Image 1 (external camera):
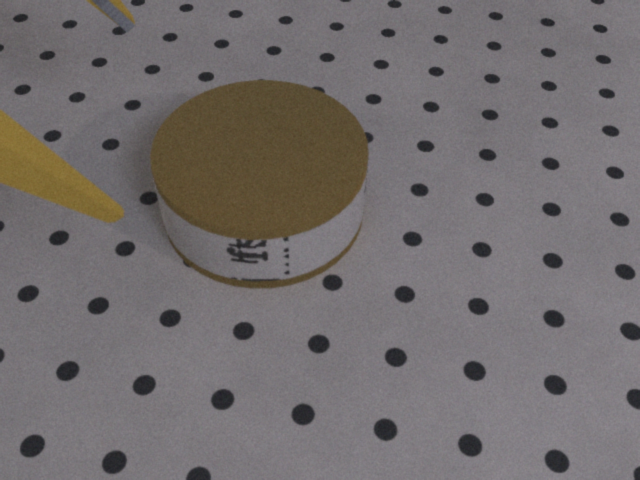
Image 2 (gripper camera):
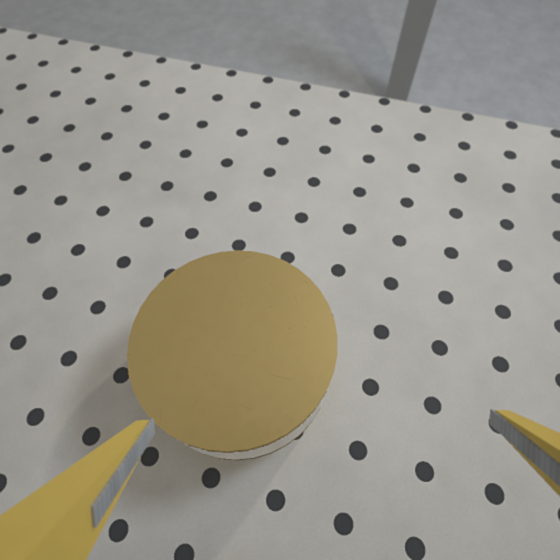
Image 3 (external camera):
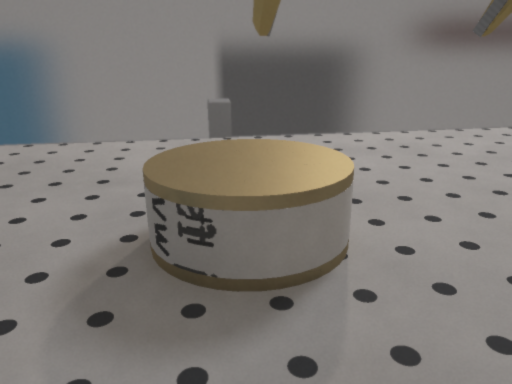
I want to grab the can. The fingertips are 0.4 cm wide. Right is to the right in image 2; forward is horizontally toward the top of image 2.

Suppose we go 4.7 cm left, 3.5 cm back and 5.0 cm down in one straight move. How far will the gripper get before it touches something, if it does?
All the way
